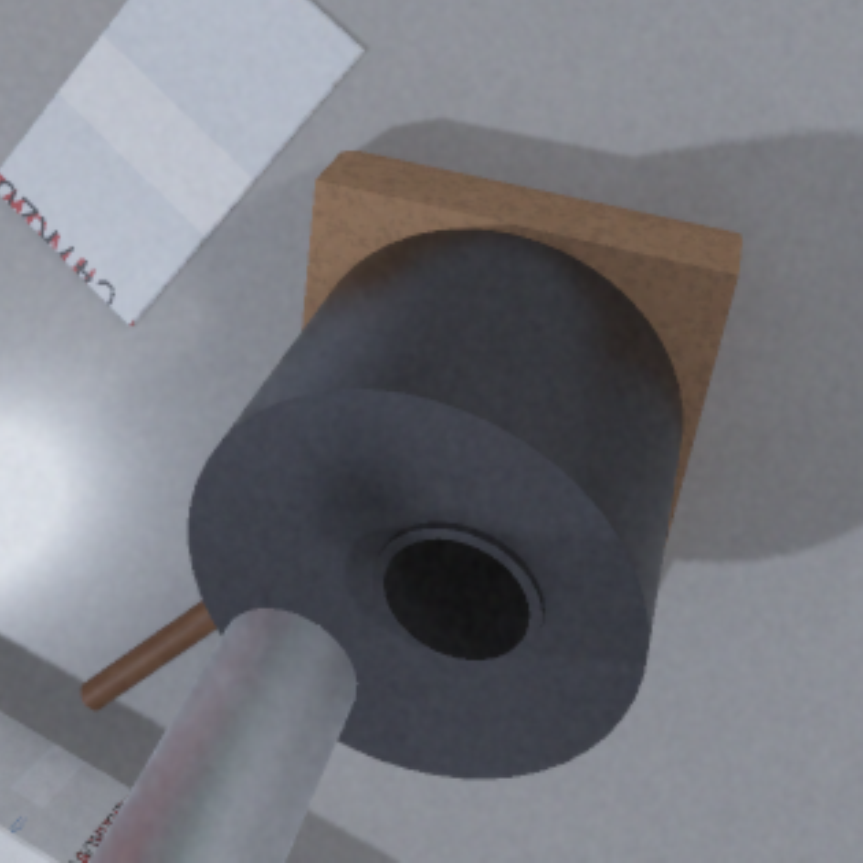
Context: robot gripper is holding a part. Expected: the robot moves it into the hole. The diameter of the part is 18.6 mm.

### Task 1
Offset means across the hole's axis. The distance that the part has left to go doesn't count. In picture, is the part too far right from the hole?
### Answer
No

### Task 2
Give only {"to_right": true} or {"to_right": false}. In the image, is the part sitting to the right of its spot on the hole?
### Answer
{"to_right": false}

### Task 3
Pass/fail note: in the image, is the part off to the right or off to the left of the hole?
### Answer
Off to the left

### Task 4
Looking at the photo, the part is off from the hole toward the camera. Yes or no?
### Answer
No
